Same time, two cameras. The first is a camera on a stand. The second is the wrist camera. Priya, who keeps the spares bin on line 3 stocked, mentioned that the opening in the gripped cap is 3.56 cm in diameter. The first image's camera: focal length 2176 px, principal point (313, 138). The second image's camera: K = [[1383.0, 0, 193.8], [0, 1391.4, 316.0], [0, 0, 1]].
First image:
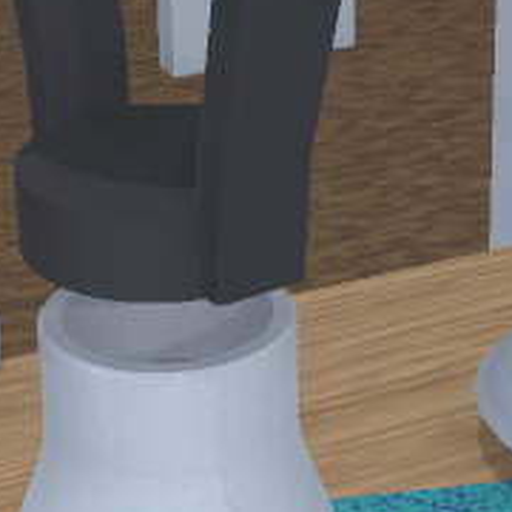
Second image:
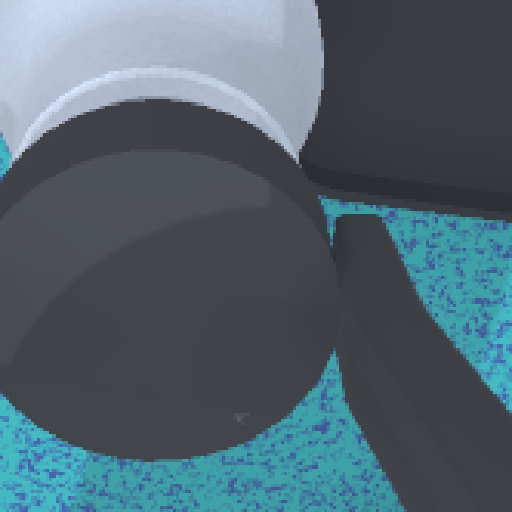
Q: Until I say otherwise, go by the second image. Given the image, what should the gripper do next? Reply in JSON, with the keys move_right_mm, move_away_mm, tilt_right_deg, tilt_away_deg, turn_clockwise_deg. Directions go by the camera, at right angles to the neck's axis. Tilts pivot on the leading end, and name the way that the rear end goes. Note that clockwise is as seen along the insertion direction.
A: {"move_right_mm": 0.0, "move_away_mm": 0.0, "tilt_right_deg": 0, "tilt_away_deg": 0, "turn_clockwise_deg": 0}
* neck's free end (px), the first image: (167, 311)
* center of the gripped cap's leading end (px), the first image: (164, 238)
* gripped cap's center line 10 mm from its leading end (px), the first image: (162, 169)
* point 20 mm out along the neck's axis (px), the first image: (162, 177)
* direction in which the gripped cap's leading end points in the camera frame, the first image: [0.01, 0.92, 0.39]
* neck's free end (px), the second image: (155, 209)
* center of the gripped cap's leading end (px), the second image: (156, 258)
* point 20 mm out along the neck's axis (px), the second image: (156, 303)
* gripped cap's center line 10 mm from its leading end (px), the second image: (156, 308)
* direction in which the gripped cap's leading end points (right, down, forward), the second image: [-0.03, -0.55, 0.83]
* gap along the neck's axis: 11 mm
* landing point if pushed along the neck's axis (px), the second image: (155, 209)
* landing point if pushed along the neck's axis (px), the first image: (167, 311)
